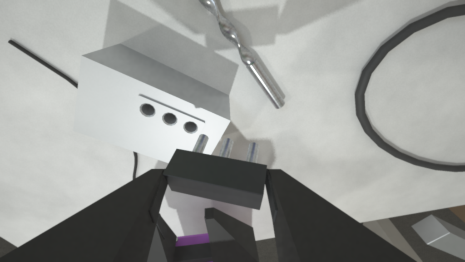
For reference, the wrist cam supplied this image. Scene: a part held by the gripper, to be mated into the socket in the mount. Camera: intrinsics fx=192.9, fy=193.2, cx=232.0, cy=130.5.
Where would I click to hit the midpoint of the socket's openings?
[169, 119]
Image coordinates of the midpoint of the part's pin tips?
[228, 141]
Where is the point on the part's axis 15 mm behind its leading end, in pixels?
[220, 168]
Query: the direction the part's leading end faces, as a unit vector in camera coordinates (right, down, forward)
[0.22, -0.71, 0.67]
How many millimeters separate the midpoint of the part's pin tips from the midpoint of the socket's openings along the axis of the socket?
19.9 mm
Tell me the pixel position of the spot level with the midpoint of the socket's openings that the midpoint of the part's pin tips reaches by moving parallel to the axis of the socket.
[227, 120]
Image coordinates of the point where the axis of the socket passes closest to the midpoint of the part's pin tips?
[159, 140]
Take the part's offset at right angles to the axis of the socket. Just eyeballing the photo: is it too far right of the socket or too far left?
It's too far right.
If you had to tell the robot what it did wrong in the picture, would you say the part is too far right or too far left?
I'd say it's too far right.
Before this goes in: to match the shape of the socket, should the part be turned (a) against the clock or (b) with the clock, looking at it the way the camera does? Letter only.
b
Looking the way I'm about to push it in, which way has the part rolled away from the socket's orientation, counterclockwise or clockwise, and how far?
Counterclockwise, 26.4°.
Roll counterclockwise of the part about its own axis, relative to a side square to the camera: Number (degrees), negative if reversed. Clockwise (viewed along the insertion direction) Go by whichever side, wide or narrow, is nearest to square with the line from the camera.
12.5
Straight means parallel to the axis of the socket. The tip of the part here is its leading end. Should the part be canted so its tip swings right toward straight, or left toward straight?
Left
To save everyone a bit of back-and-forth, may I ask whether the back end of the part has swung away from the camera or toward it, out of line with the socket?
Away
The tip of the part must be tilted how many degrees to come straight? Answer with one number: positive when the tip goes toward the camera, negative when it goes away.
-18.2°
